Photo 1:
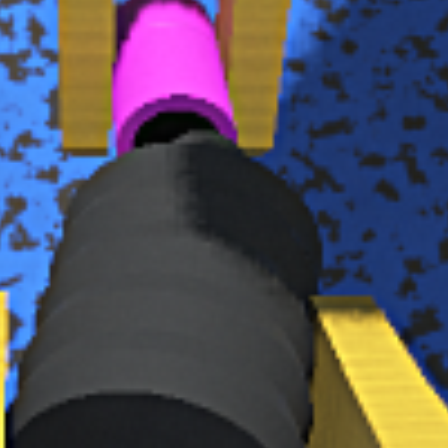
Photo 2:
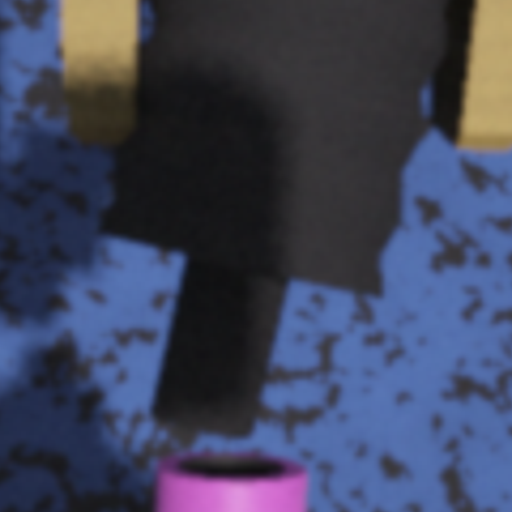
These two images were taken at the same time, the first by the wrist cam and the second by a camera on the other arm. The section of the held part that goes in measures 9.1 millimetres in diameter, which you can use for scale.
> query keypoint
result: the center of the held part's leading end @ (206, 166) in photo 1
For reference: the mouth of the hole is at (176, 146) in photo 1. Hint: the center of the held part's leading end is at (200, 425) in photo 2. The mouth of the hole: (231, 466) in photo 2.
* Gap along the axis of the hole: 3.5 mm
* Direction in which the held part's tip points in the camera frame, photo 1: [0.17, -0.56, 0.81]
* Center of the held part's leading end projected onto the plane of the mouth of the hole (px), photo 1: (202, 147)
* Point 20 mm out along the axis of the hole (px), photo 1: (195, 266)
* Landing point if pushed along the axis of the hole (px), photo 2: (199, 466)
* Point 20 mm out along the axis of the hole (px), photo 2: (238, 231)
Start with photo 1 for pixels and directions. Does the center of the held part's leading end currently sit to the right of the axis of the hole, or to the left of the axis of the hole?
Right
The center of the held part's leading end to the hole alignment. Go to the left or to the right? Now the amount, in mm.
Left, 2.7 mm
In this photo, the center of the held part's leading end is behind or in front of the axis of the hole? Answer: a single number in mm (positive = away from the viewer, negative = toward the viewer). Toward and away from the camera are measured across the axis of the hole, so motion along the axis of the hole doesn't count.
0.6
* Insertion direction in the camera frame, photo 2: [-0.02, 0.99, 0.15]
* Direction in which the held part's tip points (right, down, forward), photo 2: [-0.22, 0.97, 0.12]
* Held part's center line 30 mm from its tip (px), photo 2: (282, 75)
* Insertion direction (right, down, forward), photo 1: [-0.03, -0.55, 0.84]
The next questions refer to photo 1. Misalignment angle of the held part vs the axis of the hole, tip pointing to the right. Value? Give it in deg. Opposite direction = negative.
12
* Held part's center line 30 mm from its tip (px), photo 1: (169, 367)
